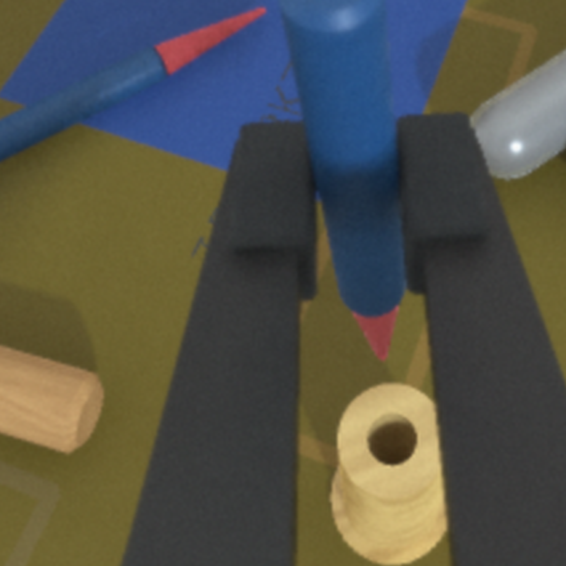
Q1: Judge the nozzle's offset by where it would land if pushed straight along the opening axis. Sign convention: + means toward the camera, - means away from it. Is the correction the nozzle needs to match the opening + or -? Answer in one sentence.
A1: The correction is +.

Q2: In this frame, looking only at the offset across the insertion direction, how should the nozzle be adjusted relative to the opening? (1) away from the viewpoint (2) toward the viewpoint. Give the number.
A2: 2

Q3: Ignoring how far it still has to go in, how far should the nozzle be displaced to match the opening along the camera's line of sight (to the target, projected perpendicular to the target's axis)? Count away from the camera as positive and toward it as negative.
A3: -2 mm

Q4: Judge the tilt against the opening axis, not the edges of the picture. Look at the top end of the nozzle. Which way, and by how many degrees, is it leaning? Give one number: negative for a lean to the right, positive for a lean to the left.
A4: +2°

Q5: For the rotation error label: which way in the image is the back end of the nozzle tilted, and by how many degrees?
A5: Left, 2°

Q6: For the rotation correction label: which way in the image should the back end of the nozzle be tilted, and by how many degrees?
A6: Right, 2°

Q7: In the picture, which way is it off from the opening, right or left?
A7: left

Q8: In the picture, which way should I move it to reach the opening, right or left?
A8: right

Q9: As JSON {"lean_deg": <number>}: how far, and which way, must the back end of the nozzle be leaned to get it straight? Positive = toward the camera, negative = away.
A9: {"lean_deg": -5}
